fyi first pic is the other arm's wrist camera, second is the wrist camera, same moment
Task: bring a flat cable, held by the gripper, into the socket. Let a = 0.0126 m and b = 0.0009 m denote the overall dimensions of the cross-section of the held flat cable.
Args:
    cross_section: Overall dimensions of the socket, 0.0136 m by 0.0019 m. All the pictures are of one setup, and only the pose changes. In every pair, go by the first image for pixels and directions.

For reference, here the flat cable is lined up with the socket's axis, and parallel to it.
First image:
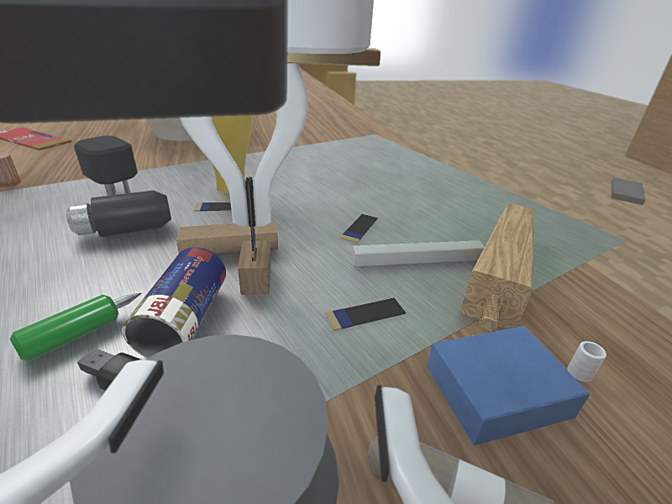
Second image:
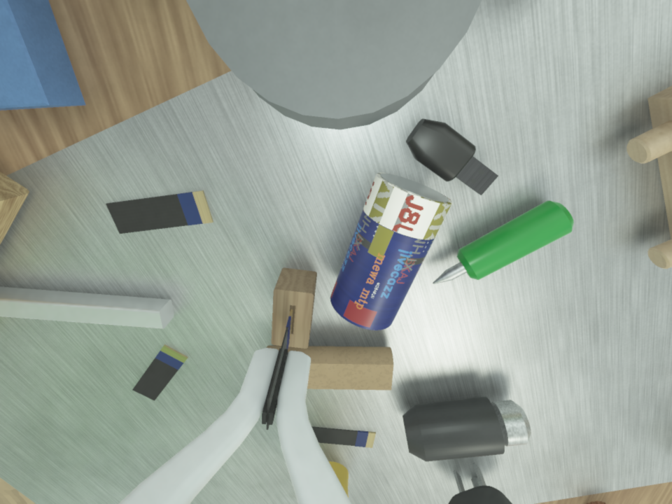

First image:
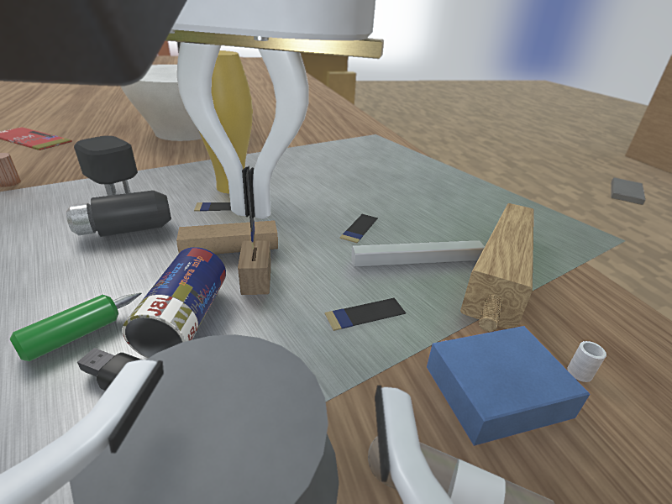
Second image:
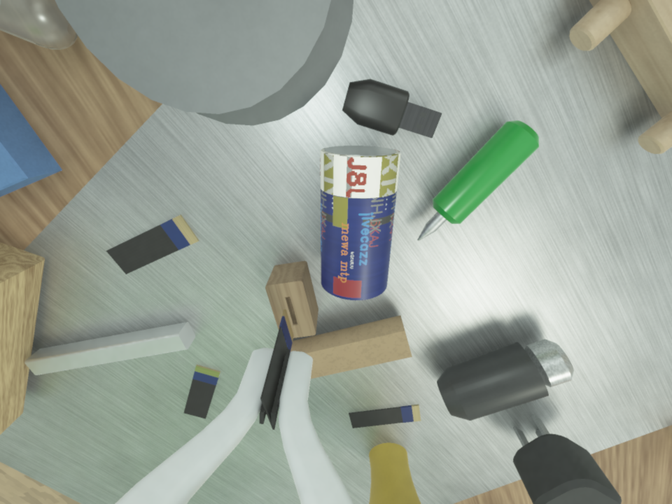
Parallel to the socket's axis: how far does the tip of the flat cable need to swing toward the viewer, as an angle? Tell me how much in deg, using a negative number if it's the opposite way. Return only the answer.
-0.2
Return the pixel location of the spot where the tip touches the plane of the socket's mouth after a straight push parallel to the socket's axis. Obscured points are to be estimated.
(254, 253)

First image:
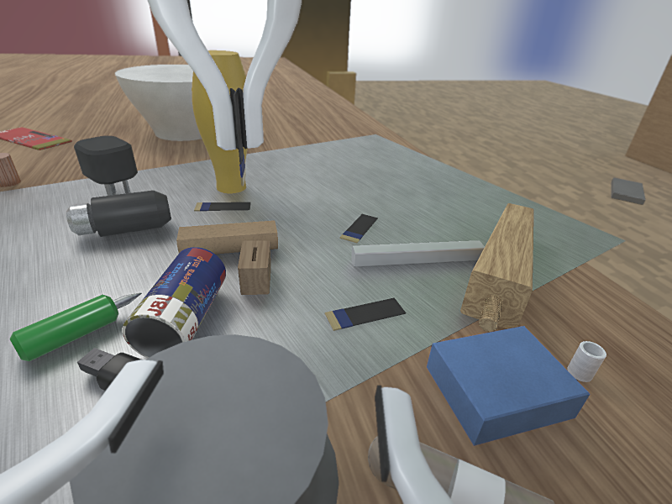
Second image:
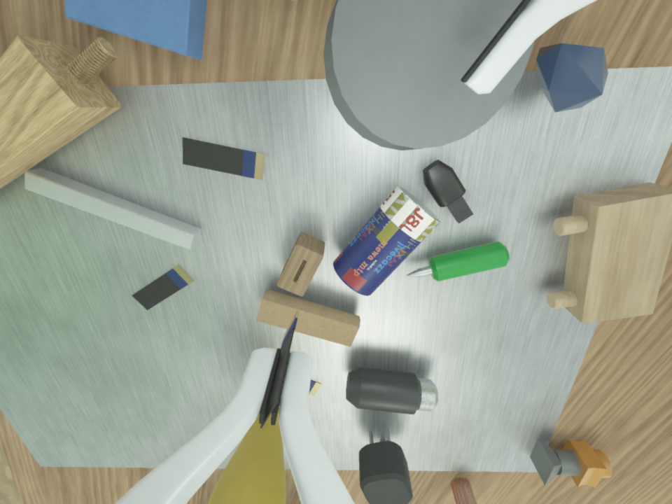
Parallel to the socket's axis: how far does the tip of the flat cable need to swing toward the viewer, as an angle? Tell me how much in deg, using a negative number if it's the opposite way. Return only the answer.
0.0
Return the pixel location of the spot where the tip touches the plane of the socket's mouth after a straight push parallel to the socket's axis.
(250, 255)
